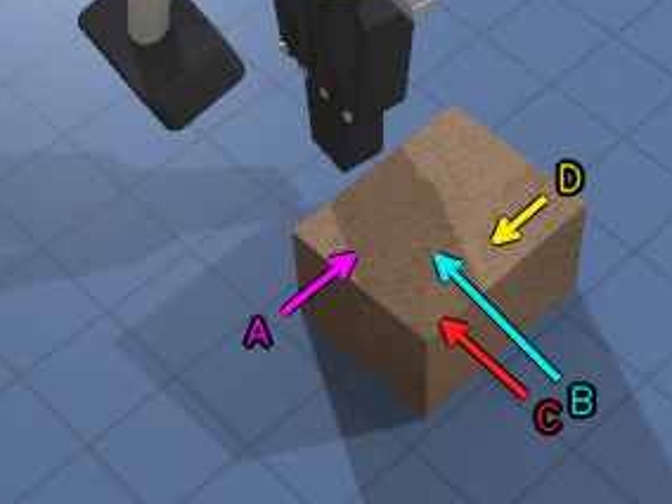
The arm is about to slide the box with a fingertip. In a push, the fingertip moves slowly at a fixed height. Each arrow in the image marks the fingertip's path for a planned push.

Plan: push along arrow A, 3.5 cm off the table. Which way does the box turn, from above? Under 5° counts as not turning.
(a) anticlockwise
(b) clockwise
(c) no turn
b
